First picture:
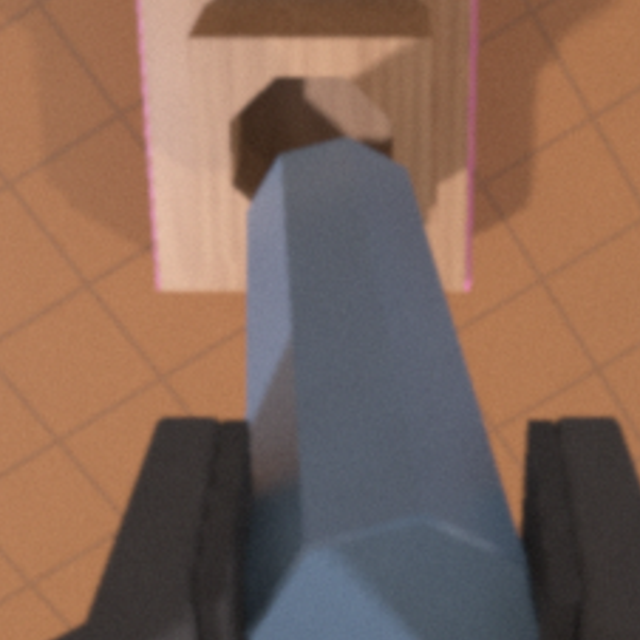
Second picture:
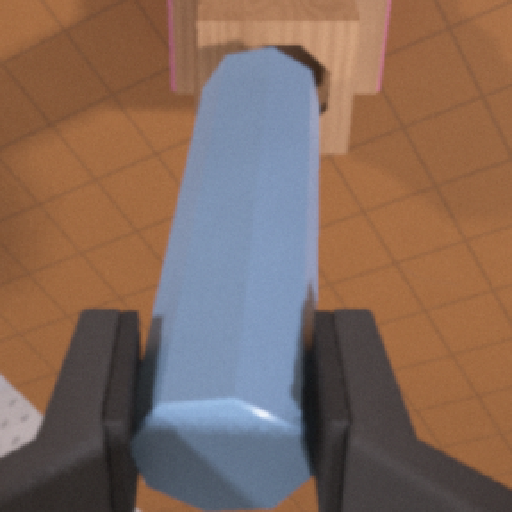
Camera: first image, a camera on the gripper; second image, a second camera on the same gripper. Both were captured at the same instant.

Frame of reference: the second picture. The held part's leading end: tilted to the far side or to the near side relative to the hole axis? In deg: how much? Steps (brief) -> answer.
If it were straight, the held part would be seen about 32° from end-on
It's seen about 32° from end-on
Its rear end leans 32 - 32 = 0°
So: 0 deg
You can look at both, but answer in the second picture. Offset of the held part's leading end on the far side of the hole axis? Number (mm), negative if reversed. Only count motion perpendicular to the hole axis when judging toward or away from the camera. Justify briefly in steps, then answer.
The second picture: leading end at (261, 97), hole at (276, 91)
The first picture: leading end at (335, 218), hole at (311, 154)
Let g be the gap along the axis, d the offset away from the second picture's camera, and s the offset to the right in the second picture
s ≈ -3.3 mm
In the second picture it looks 0.9 mm out along the axis: 0.53 g + 0.85 d + 0.01 s = 0.9
In the first picture it looks 8.7 mm out along the axis: 0.35 g - 0.91 d + 0.24 s = 8.7
Solving: g = 11.4 mm, d = -6.0 mm
So: -6.0
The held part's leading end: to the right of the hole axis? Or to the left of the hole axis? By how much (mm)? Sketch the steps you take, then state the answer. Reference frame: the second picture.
Leading end at (261, 97), hole at (276, 91)
Gap along the axis ≈ 11.6 mm
Pushed straight in, it lands at (259, 70)
Its miss has a component of 14.7 px left
Scale that way ≈ 4.39 px/mm
Offset = 14.7 / 4.39 = 3.3 mm
So: 3.3 mm left
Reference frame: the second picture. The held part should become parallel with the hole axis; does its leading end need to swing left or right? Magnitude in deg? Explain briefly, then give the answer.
Leading end at (261, 97)
50 mm back along its center line: (243, 253)
If it were straight, that would be at (271, 255)
The difference has a component of 27.8 px left
At about 5.93 px/mm, that's 27.8 / 5.93 = 4.7 mm
Its rear end leans asin(4.7 / 50) = 5° that way, so its leading end points right
So: 5 deg left
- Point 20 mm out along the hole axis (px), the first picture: (303, 204)
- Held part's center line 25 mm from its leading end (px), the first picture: (346, 295)
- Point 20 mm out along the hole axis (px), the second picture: (280, 141)
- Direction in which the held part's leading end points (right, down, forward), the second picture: [0.09, -0.59, 0.80]
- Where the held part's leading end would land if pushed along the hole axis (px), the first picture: (338, 189)
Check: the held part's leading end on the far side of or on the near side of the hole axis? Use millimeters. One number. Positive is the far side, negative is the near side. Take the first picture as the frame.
5.1
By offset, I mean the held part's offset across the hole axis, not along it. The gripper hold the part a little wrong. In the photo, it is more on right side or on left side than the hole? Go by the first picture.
Right side
